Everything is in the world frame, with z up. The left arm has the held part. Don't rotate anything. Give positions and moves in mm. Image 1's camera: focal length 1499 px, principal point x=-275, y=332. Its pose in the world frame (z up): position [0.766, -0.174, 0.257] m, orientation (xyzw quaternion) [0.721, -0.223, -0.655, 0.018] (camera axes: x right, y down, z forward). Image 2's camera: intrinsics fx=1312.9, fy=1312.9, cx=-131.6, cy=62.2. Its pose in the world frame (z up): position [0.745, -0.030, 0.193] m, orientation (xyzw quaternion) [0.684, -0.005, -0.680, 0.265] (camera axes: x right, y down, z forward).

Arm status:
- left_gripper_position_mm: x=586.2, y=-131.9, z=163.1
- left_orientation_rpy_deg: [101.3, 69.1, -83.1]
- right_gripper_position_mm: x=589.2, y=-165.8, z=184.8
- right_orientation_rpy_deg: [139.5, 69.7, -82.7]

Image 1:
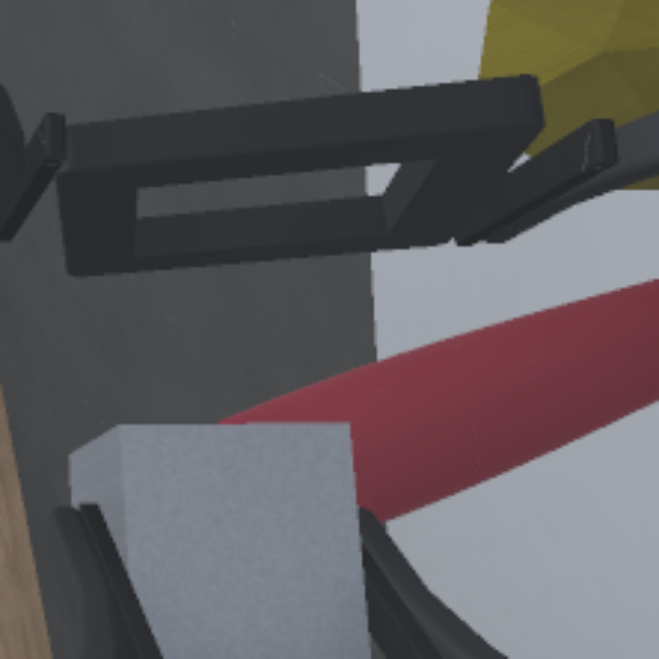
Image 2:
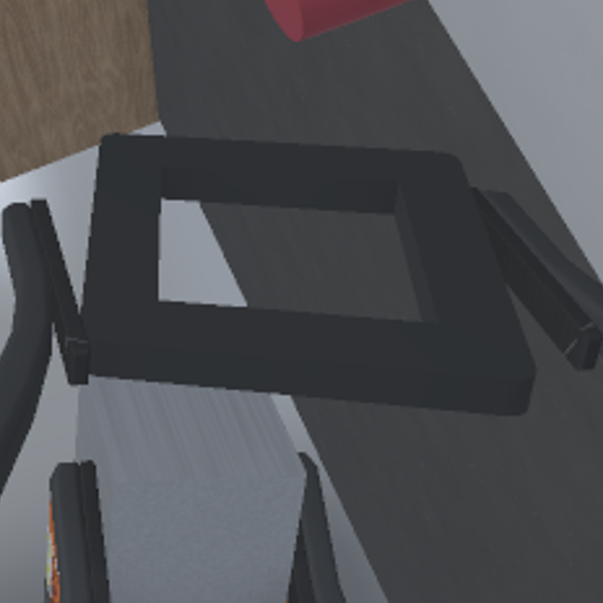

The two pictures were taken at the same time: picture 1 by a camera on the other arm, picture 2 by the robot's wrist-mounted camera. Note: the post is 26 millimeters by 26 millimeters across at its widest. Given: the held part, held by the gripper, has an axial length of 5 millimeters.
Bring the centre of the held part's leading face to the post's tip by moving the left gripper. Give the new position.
x=578.6, y=-154.0, z=180.5
